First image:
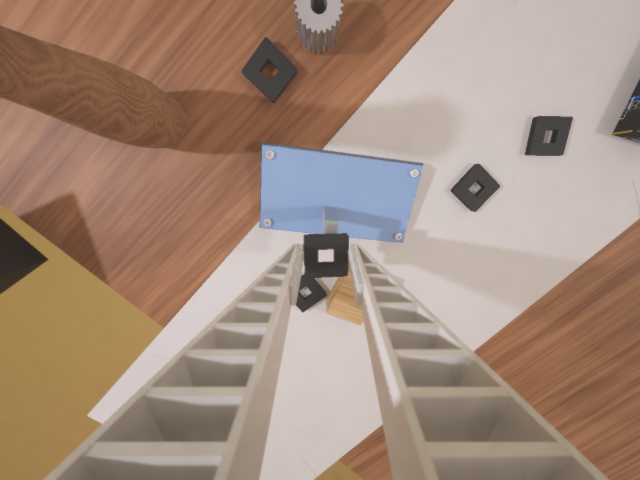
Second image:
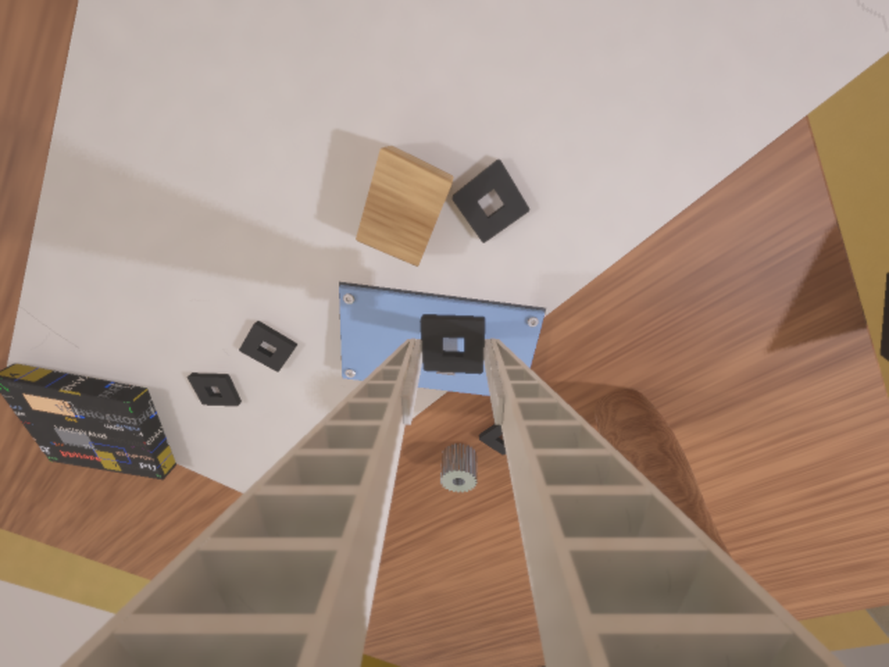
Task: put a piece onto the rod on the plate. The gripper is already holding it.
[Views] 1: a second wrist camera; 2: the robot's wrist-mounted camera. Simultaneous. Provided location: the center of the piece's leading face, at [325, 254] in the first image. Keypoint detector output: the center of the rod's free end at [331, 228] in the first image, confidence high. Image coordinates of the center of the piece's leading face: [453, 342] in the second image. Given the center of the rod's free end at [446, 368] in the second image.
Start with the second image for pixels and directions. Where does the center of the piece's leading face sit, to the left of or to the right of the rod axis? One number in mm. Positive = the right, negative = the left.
2

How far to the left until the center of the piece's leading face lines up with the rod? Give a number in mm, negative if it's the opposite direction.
2

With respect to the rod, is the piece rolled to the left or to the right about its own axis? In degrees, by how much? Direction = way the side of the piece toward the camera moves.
7 deg left

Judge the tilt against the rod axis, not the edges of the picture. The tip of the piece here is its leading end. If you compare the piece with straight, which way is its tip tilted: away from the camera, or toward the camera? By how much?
Toward the camera, 5 degrees

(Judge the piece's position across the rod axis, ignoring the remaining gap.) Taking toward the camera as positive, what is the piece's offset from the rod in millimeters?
15 mm

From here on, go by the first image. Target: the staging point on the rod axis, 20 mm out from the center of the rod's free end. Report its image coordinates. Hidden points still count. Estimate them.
[333, 241]

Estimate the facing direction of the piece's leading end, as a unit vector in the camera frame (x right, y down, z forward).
[-0.09, -0.29, 0.95]

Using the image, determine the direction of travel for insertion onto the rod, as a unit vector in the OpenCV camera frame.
[-0.03, -0.37, 0.93]

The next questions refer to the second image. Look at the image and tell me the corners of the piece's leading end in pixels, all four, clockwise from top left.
[421, 313], [485, 315], [483, 368], [424, 365]

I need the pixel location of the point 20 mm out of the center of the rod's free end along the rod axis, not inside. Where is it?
[444, 396]

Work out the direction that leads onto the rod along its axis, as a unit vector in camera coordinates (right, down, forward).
[0.03, -0.43, 0.90]

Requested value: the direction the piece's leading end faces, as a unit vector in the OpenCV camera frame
[0.09, -0.51, 0.86]

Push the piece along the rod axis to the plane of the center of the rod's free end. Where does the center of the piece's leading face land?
[453, 338]

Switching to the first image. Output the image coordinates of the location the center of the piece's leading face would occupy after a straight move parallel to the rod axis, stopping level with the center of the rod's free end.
[325, 252]
